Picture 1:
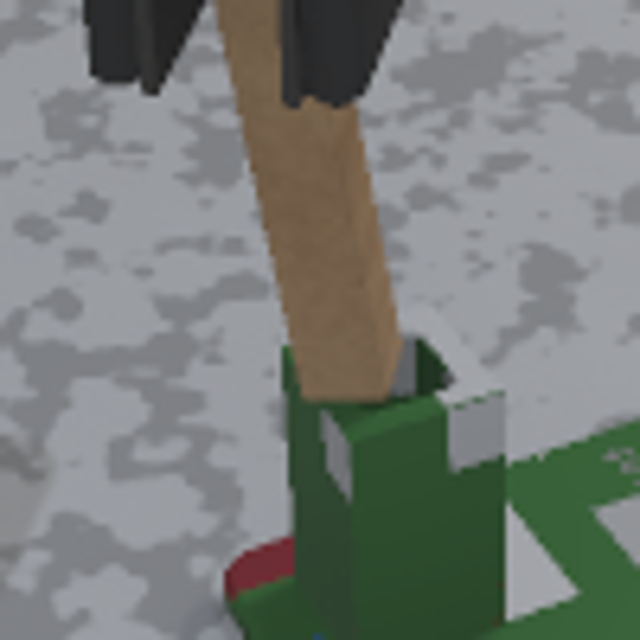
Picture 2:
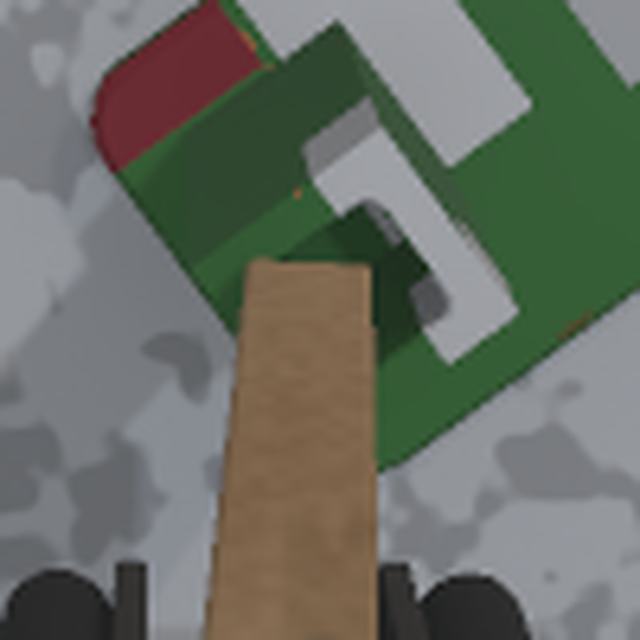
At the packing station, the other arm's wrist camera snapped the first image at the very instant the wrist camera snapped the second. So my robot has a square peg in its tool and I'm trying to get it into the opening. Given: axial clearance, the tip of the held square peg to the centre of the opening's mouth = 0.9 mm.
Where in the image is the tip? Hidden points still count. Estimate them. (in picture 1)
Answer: (352, 369)

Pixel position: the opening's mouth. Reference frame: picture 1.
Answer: (391, 370)

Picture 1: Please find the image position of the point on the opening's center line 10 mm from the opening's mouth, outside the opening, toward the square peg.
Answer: (388, 284)

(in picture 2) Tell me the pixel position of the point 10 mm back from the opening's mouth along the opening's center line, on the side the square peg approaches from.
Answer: (374, 357)

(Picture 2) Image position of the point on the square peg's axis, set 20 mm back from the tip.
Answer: (299, 498)

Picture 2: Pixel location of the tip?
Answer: (307, 322)

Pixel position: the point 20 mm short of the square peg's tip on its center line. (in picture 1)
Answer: (317, 204)

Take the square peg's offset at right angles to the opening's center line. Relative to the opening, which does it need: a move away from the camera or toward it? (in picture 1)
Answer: away

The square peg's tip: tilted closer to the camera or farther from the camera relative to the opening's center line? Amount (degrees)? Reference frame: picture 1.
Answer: 4° farther

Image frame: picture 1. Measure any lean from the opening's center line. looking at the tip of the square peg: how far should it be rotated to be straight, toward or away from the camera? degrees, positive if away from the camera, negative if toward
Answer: -4°

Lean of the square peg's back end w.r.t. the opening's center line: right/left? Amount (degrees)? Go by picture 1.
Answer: 7° left

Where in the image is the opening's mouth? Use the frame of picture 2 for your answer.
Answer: (356, 294)

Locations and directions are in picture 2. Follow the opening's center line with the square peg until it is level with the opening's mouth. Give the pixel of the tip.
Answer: (306, 317)

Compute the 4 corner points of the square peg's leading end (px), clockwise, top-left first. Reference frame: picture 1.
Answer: (319, 339), (404, 341), (386, 401), (300, 398)

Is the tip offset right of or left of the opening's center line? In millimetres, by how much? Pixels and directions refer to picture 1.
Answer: 4 mm left

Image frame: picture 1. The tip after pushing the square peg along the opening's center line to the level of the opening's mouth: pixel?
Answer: (353, 376)
